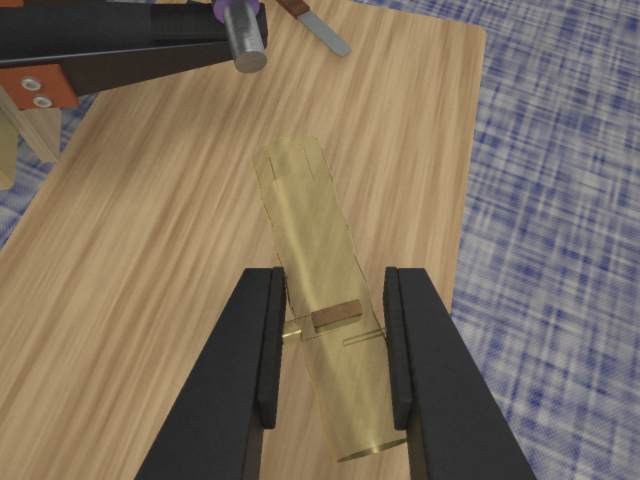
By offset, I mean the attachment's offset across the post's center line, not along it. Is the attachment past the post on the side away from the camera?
Yes
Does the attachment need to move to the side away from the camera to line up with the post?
No
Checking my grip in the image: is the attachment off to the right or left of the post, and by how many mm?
Right, 2.7 mm
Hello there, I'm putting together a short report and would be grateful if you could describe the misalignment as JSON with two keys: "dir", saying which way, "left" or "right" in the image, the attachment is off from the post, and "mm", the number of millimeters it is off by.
{"dir": "right", "mm": 2.7}
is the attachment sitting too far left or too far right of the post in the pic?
too far right
